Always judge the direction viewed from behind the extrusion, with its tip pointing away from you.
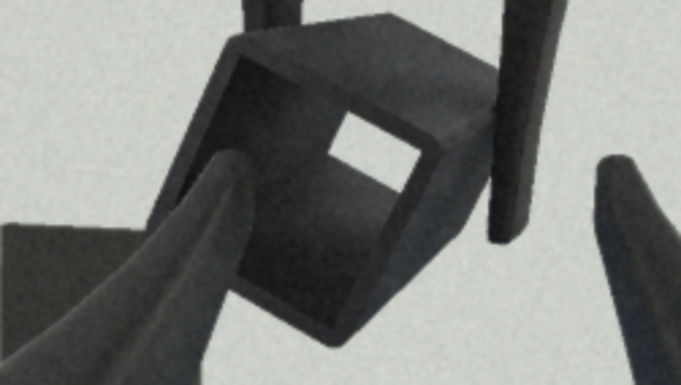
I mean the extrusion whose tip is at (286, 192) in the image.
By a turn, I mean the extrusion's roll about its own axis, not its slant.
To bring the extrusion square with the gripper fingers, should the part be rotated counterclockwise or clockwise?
Clockwise
